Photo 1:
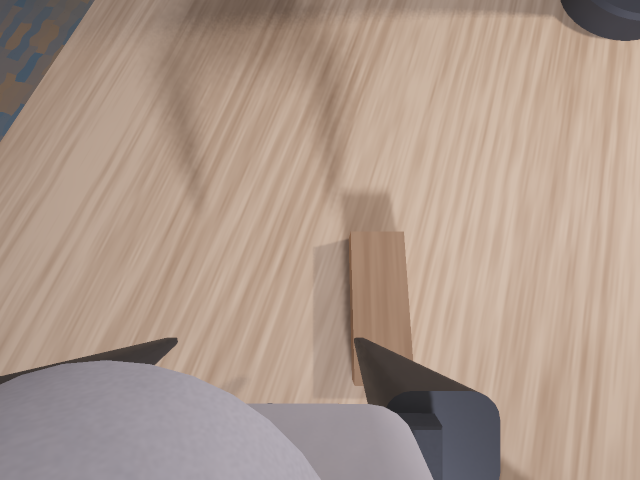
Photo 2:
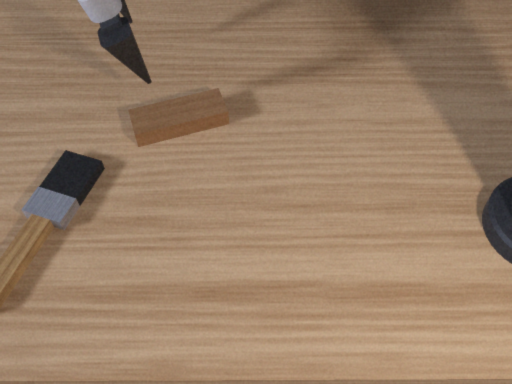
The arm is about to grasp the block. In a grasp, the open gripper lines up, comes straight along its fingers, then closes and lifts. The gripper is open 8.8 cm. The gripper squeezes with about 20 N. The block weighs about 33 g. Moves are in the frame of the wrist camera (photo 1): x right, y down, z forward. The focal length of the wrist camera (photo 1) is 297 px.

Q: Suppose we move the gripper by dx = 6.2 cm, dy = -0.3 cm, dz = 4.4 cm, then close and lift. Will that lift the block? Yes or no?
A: Yes
